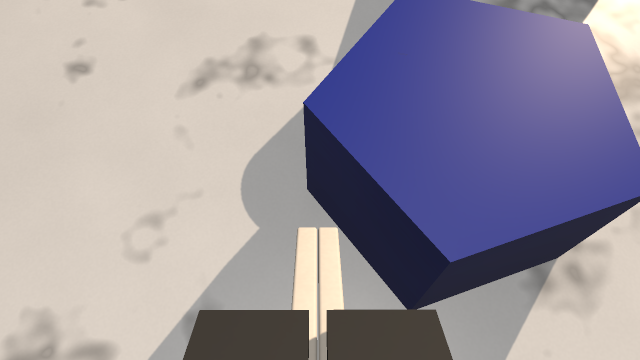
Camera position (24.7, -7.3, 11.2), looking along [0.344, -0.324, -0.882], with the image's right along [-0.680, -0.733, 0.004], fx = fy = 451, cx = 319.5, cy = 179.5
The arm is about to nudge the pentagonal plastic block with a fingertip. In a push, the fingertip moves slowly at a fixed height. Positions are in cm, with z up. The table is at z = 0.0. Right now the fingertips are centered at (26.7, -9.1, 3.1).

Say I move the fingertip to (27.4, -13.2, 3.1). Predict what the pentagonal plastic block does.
It slides, and turns clockwise by about 15° (seen from above).
